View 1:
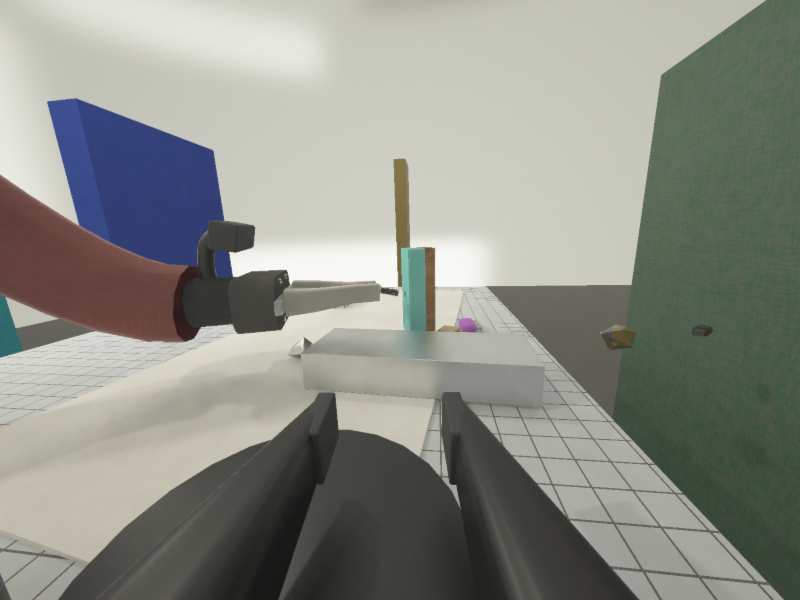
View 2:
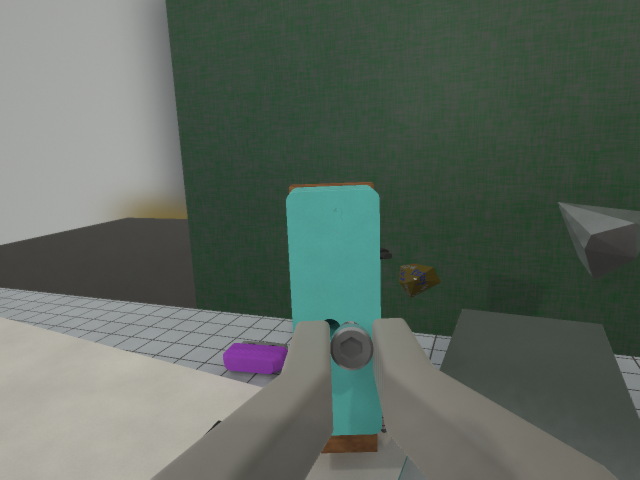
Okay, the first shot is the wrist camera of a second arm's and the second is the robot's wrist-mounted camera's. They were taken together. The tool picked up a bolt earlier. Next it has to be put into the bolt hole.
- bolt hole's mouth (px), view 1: (405, 293)
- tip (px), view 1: (398, 293)
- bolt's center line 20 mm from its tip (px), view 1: (380, 290)
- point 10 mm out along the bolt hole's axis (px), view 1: (396, 294)
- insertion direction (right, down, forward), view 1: [0.97, -0.08, 0.21]
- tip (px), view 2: (350, 331)
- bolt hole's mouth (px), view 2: (329, 329)
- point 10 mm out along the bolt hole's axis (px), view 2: (330, 341)
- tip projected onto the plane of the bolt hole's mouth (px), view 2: (348, 321)
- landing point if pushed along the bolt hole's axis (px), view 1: (406, 292)
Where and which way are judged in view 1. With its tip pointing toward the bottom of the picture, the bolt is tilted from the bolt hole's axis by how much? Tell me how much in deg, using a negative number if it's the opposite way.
13.9
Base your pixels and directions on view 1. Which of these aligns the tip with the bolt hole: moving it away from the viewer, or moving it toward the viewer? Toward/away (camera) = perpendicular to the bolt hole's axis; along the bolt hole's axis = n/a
away
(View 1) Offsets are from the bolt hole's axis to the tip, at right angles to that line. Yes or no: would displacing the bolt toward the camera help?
No
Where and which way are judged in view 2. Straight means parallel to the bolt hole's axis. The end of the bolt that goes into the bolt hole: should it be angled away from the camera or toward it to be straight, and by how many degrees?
Toward the camera, 13.8°
